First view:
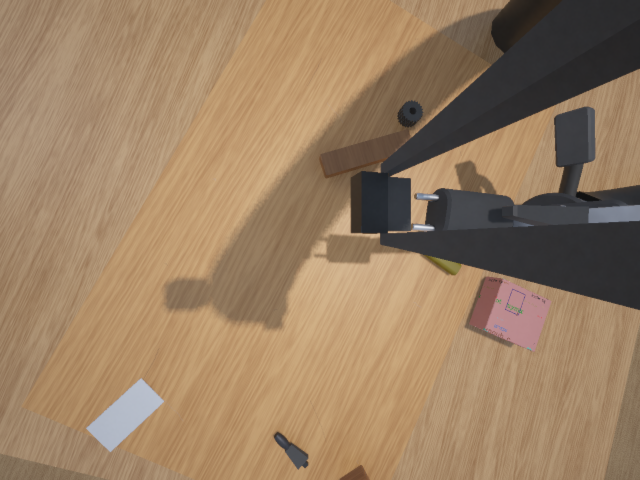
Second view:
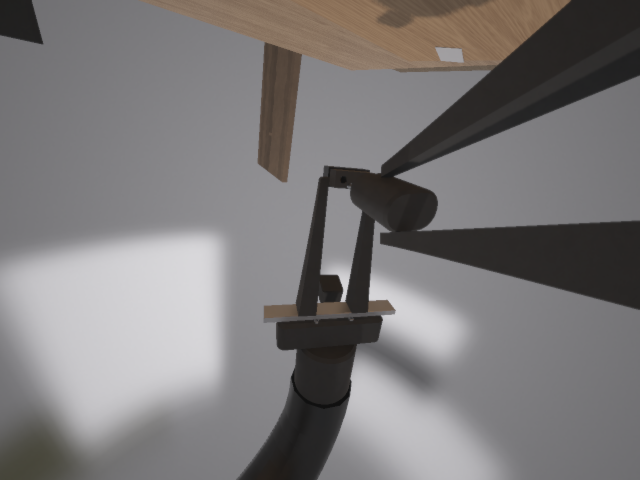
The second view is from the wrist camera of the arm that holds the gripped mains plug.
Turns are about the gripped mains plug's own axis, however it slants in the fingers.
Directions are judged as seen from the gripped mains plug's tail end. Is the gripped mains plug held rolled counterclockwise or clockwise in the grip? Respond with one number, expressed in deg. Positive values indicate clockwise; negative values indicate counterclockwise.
-8
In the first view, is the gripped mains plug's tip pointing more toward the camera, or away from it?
toward
